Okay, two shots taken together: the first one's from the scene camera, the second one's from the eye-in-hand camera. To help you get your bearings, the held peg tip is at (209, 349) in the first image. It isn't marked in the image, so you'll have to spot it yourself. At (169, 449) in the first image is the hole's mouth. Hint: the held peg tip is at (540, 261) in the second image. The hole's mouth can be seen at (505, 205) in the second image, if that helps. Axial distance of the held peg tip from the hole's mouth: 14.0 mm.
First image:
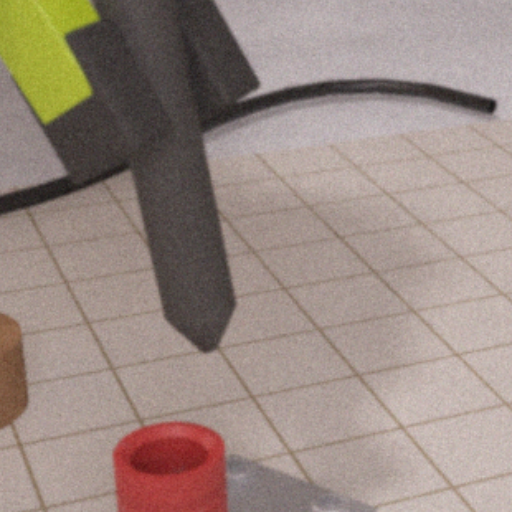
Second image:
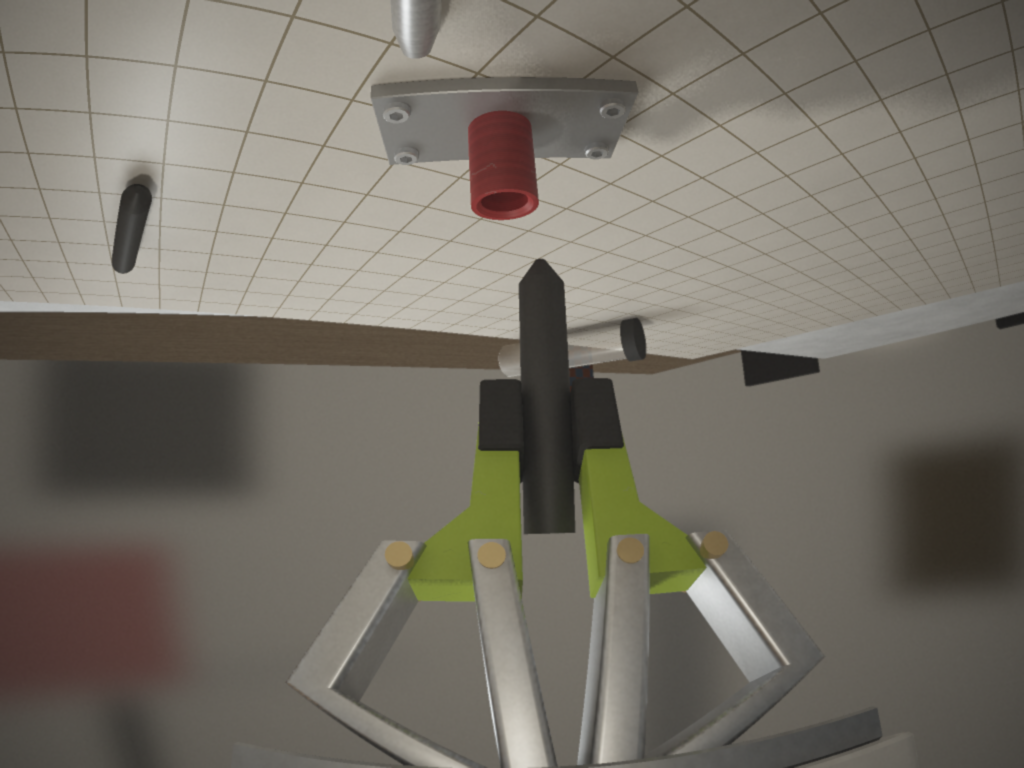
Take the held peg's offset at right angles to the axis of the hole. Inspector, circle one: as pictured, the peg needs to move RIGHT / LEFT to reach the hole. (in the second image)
Left
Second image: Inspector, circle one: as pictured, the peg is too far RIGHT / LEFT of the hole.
Right
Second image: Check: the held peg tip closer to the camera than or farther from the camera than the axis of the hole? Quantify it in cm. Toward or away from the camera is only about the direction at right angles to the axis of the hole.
Farther, 0.29 cm
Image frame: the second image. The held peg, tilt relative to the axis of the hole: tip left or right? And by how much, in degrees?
Right, 2°
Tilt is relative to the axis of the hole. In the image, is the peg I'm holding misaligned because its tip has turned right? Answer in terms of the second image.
Yes
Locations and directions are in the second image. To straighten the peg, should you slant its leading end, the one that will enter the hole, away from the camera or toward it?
toward
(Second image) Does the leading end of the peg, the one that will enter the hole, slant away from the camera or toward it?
away
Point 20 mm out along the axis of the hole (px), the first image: (160, 328)
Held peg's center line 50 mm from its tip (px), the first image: (137, 14)
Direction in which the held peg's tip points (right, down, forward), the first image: [0.13, 0.92, 0.38]
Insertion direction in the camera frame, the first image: [-0.02, 0.92, 0.40]
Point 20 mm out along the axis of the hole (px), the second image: (510, 283)
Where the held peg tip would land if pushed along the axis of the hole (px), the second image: (535, 208)
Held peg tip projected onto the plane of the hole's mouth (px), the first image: (213, 431)
